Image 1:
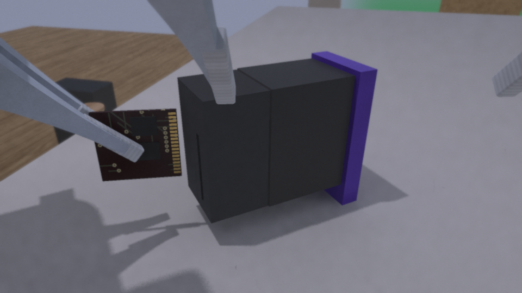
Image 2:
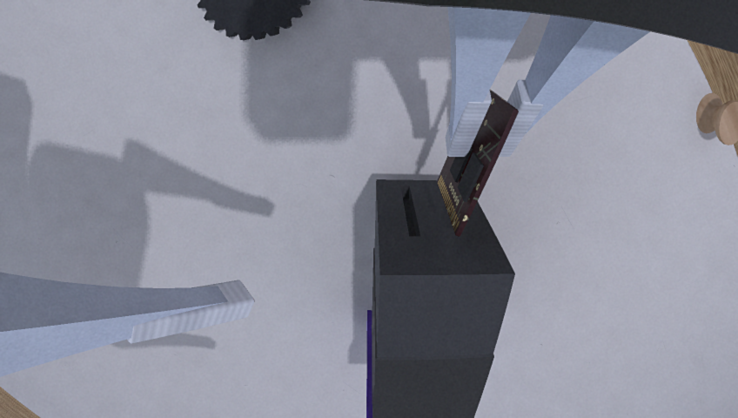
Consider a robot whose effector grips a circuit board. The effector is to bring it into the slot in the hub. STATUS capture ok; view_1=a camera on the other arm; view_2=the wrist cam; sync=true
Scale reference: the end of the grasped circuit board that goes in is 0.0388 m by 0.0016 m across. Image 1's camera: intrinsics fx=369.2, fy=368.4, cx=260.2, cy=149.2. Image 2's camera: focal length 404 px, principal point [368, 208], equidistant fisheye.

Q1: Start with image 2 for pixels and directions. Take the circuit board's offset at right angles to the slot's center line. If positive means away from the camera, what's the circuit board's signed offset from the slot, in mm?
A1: -9 mm

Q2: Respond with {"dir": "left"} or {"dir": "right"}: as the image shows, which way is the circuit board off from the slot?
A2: {"dir": "right"}

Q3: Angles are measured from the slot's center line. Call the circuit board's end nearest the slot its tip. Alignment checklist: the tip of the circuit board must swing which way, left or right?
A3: right

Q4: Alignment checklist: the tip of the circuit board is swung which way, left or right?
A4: left

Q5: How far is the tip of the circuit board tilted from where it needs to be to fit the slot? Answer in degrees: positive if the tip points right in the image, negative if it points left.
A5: -17°
